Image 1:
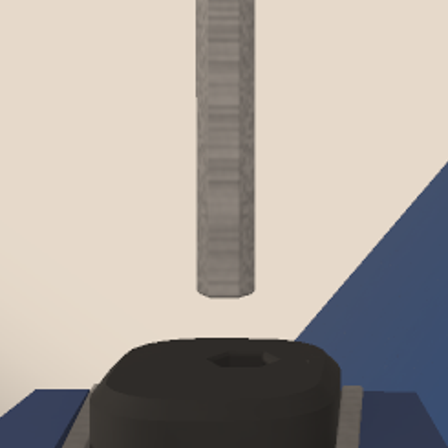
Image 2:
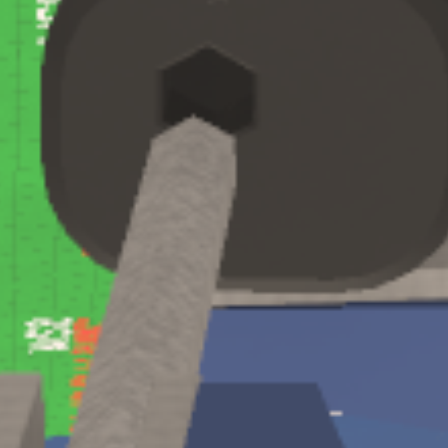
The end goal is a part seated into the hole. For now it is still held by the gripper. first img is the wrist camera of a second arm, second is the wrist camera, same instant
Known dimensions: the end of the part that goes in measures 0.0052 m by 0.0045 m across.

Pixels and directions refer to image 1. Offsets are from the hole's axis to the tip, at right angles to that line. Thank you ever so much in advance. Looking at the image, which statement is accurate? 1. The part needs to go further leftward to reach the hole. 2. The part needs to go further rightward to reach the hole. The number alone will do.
2

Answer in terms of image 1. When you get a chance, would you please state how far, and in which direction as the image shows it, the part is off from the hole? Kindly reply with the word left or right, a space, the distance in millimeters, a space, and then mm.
left 1.6 mm

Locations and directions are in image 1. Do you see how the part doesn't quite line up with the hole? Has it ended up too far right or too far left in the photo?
It's ended up too far left.
